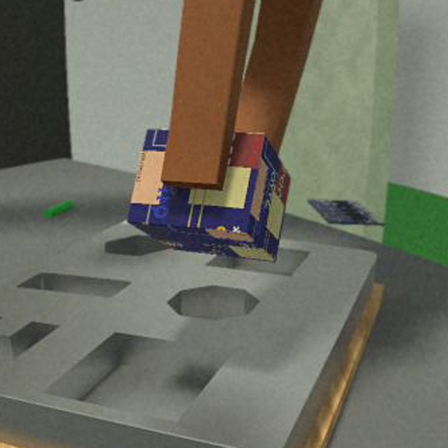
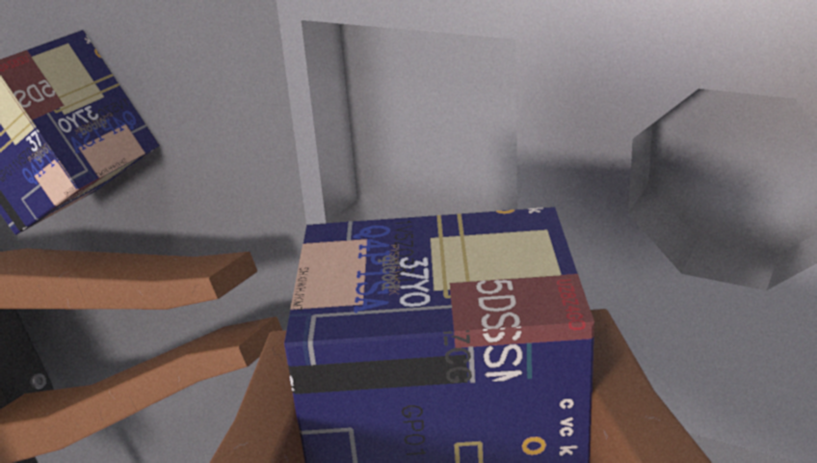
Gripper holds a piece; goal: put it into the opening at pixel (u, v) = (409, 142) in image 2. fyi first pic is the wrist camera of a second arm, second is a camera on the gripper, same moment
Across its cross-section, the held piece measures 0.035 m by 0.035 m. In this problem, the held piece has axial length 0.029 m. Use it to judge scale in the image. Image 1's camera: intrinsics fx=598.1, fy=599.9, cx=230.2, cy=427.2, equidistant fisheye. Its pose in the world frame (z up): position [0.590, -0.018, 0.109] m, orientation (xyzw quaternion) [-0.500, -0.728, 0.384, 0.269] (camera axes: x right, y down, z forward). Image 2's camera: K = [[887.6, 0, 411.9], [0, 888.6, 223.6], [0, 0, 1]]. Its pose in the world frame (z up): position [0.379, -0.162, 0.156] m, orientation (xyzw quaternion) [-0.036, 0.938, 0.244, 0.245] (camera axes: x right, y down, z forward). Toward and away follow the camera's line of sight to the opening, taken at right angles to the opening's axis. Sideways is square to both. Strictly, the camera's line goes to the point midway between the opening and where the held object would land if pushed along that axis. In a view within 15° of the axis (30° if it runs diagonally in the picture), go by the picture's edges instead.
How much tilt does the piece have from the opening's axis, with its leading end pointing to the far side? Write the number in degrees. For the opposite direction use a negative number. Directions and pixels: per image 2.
21
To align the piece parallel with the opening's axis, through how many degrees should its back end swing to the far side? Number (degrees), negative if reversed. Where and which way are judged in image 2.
21
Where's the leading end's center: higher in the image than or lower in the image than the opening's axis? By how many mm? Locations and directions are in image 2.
Lower, 24.3 mm
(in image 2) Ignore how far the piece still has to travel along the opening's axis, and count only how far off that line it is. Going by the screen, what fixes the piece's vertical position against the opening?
Bring it higher
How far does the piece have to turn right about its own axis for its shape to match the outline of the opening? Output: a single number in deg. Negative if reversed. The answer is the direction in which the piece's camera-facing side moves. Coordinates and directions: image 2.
1
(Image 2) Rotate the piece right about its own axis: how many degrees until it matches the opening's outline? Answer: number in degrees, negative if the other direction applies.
1
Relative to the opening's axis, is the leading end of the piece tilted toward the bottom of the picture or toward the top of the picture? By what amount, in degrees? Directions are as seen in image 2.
Up, 21°
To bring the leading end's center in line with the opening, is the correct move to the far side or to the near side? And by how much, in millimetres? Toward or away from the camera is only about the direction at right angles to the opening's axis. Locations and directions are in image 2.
Far side, 6.9 mm
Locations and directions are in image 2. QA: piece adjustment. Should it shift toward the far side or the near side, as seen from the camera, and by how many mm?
Far side, 6.9 mm
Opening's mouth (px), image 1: (141, 370)
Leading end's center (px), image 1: (205, 242)
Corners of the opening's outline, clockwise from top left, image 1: (41, 392), (115, 331), (233, 351), (176, 422)
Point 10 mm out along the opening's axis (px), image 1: (139, 340)
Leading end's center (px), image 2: (437, 317)
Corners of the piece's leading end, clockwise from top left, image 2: (306, 223), (554, 205), (553, 401), (334, 415)
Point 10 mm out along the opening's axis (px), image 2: (382, 163)
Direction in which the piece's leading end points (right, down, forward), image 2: [-0.02, -0.47, 0.88]
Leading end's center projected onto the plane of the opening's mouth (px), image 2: (523, 219)
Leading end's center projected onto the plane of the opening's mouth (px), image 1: (206, 345)
